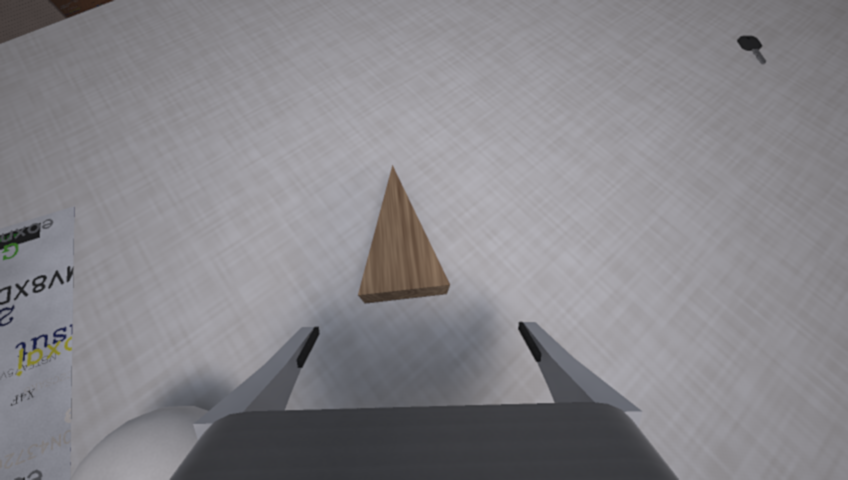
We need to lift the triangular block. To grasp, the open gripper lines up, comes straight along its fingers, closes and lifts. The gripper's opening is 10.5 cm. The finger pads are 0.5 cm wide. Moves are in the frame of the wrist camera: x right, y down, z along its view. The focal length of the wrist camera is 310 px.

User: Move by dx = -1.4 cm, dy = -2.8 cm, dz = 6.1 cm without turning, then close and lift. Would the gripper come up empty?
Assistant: No

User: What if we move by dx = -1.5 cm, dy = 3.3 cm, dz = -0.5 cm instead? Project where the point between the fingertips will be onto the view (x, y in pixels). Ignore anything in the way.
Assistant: (390, 394)
